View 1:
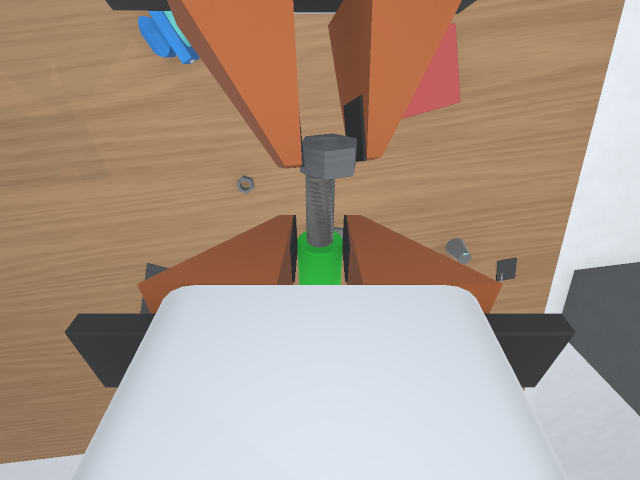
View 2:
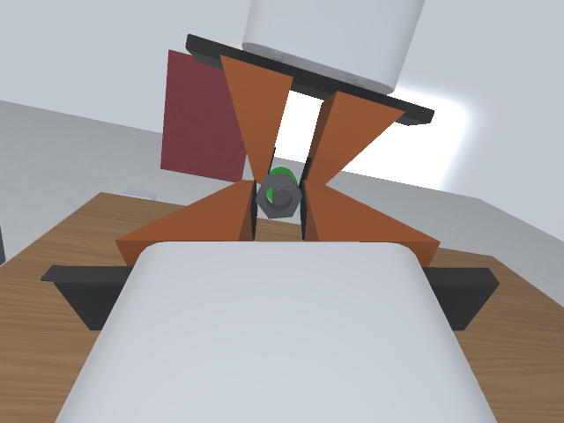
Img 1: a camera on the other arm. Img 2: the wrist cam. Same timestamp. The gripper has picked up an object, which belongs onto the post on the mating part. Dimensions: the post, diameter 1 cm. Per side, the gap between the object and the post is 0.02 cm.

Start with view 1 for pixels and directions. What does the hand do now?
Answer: Swing the object's rear end 3° closer to the camera, pivoting on its leading end. Shift the object 3 mm left and 2 mm farther from the camera. Then push it straight on.
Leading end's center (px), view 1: [328, 169]
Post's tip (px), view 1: [320, 172]
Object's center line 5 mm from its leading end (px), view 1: [329, 153]
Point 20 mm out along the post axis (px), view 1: [320, 107]
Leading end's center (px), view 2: [278, 192]
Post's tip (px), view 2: [283, 199]
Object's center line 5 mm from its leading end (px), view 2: [278, 195]
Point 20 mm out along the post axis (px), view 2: [284, 210]
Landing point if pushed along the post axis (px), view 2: [278, 191]
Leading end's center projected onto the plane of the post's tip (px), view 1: [328, 176]
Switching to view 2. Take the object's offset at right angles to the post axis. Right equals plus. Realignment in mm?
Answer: 2 mm
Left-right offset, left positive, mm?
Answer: 2 mm
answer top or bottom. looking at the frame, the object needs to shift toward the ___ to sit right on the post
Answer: bottom
